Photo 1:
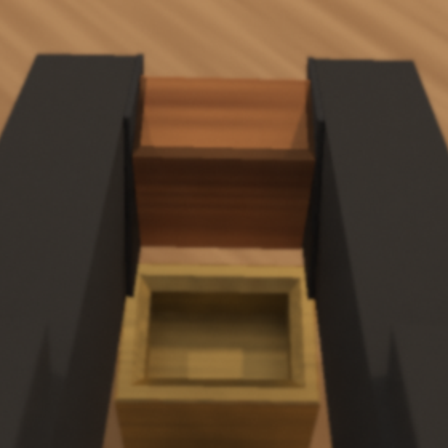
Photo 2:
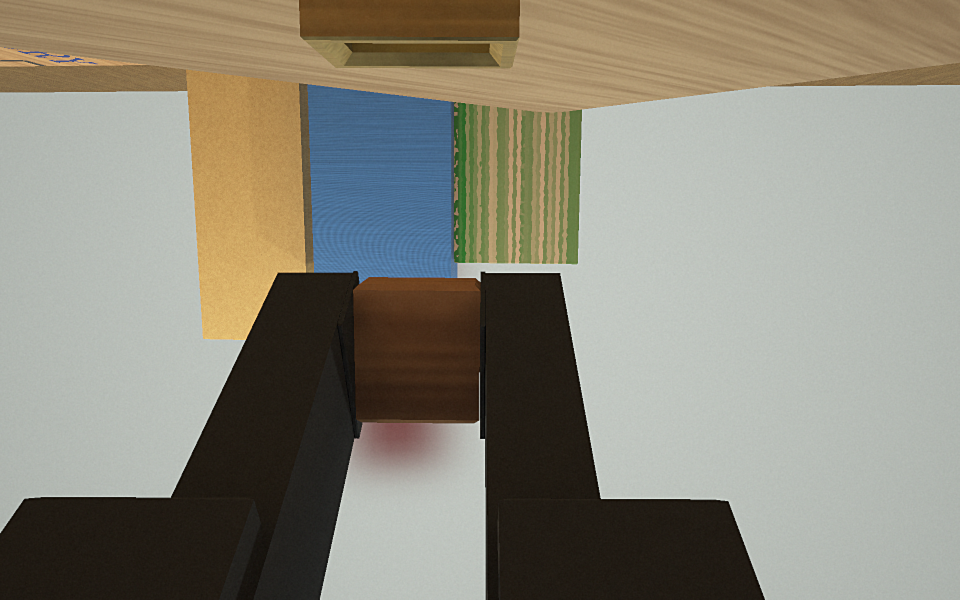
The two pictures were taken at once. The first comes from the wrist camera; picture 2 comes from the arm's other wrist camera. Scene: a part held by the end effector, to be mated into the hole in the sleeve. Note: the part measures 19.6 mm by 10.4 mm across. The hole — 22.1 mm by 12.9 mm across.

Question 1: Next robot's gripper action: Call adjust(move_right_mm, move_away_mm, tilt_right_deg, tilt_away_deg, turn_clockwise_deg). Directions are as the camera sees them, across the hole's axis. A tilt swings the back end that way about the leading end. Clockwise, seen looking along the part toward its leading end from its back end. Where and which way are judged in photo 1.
adjust(0.0, -1.0, 0, 0, 0)
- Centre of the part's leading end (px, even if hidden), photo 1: x=221, y=212
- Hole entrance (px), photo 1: x=219, y=329
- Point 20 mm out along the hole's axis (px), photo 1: x=220, y=270
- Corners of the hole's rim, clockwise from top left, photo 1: x=149, y=286, x=289, y=288, x=292, y=375, x=143, y=372
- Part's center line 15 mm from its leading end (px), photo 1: x=223, y=148
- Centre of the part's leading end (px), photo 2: x=419, y=280
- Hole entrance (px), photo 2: x=417, y=55
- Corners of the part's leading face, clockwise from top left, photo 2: x=359, y=284, x=368, y=277, x=475, y=278, x=475, y=285
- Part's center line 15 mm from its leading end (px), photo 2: x=420, y=371
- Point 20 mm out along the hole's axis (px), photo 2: x=418, y=189
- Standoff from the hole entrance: 34.6 mm
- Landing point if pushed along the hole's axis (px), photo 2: x=417, y=57
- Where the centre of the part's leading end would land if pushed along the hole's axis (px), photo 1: x=219, y=322
